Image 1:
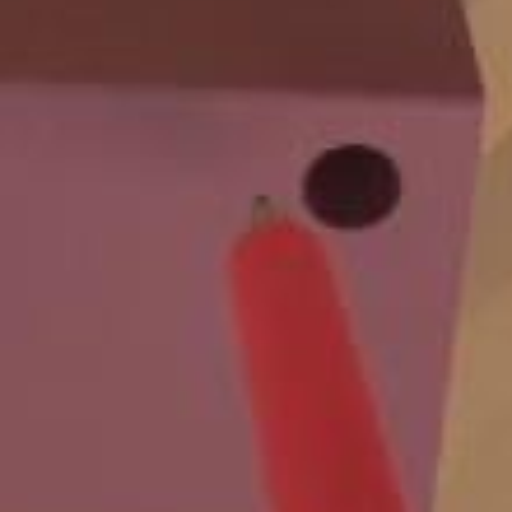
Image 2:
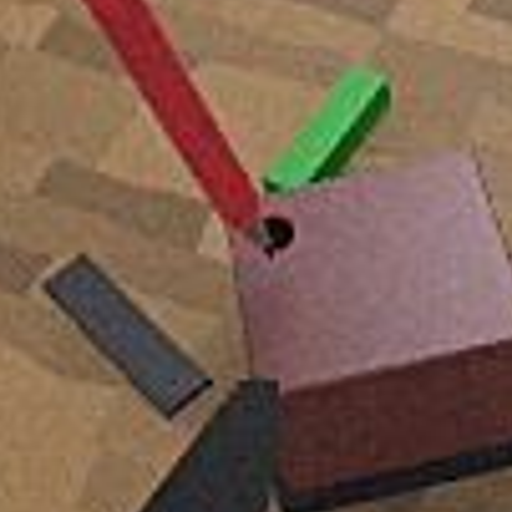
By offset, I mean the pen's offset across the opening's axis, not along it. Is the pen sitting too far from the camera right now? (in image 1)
No
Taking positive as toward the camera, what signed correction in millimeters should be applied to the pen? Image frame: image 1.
-2.7 mm
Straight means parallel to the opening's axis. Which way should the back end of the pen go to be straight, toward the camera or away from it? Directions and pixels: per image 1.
Away from the camera, by 11°.
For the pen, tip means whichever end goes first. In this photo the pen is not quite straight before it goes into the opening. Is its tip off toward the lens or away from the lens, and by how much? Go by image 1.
Away from the lens, 11°
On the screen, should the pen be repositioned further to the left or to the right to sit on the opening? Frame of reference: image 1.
It should be repositioned further to the right.
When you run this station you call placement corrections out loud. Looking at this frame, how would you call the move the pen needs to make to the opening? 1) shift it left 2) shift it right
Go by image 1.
2
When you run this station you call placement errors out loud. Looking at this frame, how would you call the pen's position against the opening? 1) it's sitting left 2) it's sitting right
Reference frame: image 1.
1
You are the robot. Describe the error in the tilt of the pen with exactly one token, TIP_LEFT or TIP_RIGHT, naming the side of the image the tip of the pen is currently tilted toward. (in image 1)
TIP_LEFT
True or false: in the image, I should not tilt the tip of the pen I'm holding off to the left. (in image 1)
True
